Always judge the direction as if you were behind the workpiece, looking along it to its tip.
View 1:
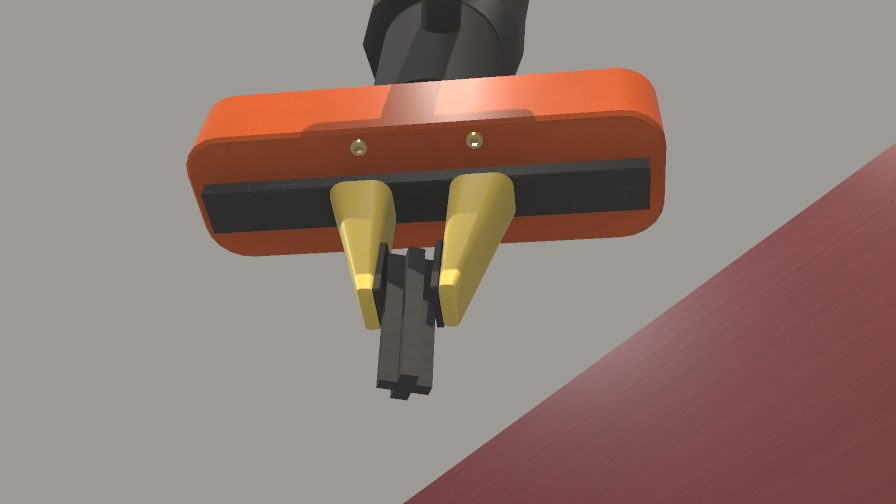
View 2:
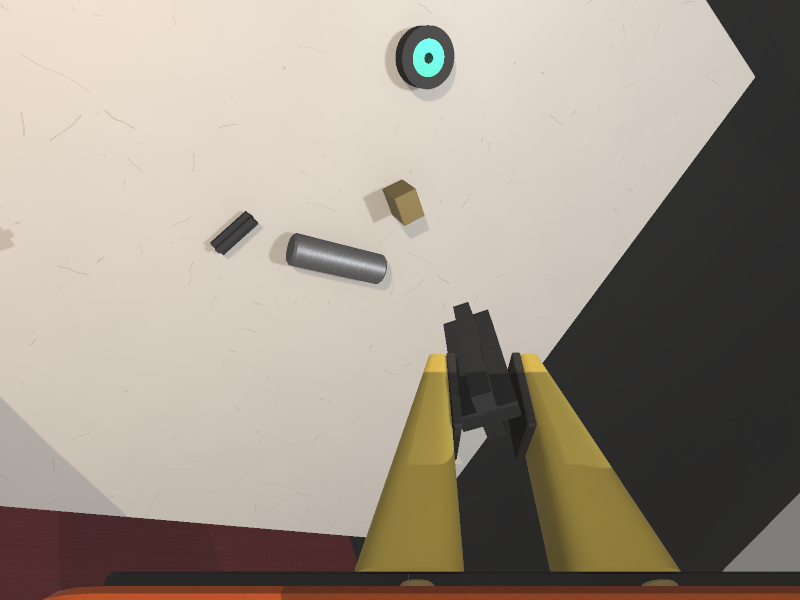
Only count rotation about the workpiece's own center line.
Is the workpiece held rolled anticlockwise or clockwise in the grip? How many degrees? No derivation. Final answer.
21 degrees anticlockwise
